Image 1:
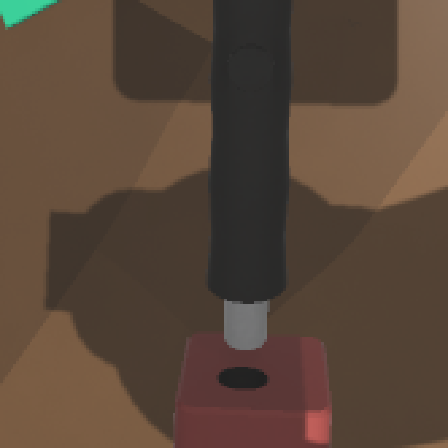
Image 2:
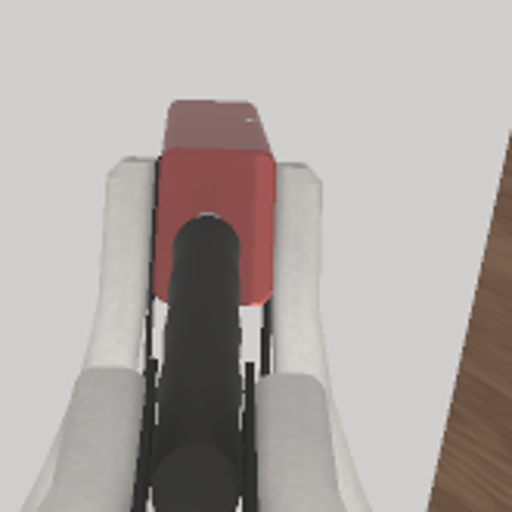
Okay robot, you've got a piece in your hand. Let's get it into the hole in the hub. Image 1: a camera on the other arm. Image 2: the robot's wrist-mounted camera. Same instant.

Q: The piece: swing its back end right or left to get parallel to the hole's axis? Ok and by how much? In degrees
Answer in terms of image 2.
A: Right, 1°
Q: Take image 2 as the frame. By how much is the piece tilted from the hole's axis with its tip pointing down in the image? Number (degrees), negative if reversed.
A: -10
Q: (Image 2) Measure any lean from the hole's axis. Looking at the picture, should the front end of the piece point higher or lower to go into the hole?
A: lower
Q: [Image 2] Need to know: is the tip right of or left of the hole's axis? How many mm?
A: 0 mm
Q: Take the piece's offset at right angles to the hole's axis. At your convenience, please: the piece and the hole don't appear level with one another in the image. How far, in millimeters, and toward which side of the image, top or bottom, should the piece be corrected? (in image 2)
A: Toward the bottom, 2 mm
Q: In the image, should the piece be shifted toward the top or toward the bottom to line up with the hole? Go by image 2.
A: Toward the bottom
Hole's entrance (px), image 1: (243,378)
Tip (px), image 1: (245,337)
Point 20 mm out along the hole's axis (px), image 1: (251,181)
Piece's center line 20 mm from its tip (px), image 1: (249,156)
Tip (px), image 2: (207,229)
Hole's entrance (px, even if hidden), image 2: (205,245)
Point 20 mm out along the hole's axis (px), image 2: (207,284)
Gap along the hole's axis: 3 mm
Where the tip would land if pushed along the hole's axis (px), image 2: (207,224)
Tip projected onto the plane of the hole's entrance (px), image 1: (244,367)
